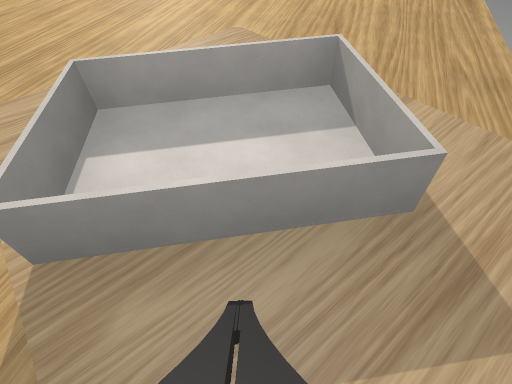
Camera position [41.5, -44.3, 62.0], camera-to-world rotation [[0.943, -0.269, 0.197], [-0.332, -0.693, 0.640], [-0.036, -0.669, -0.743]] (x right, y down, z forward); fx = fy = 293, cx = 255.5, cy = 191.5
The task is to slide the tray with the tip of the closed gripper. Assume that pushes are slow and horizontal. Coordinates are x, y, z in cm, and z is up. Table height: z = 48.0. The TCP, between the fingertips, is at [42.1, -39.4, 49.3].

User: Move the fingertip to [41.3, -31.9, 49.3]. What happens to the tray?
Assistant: It slides, and turns clockwise by about 10° (seen from above).
